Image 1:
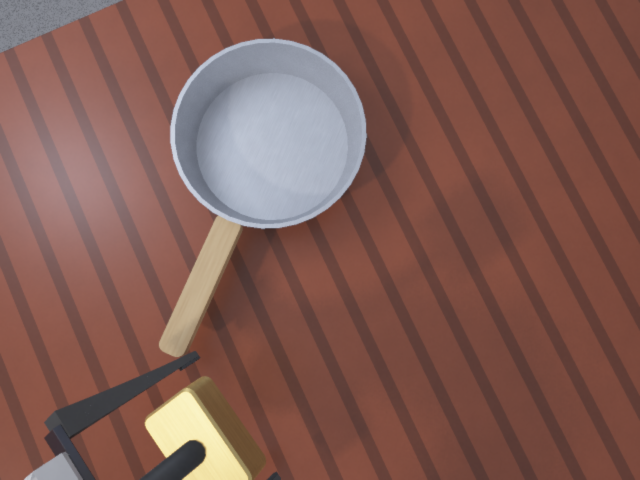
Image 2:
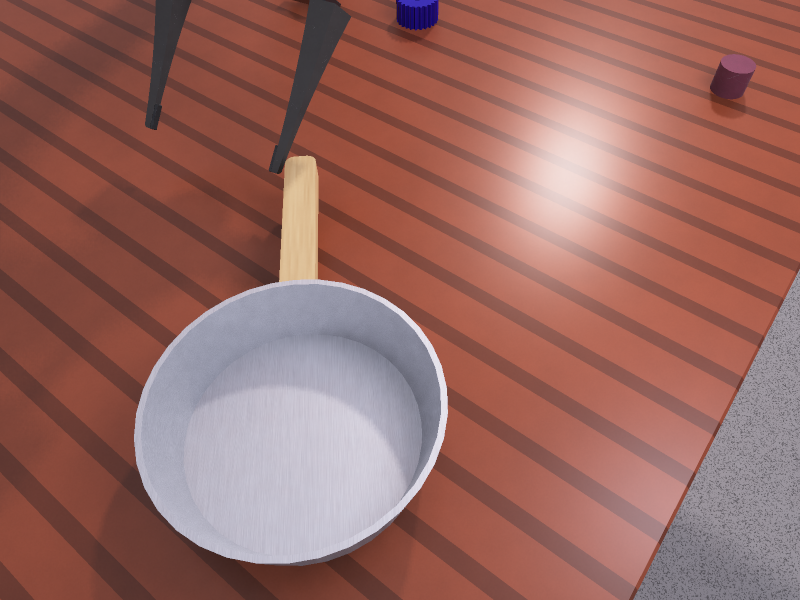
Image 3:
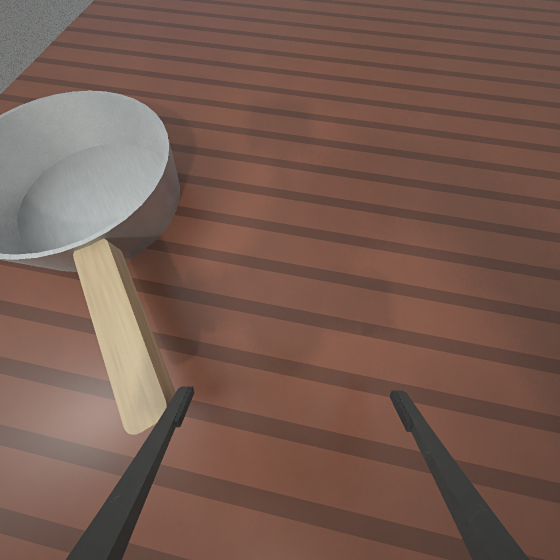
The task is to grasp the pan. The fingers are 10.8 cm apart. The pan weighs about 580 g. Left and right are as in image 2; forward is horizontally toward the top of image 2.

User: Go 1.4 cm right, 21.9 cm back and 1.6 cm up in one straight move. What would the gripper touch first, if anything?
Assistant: The pan
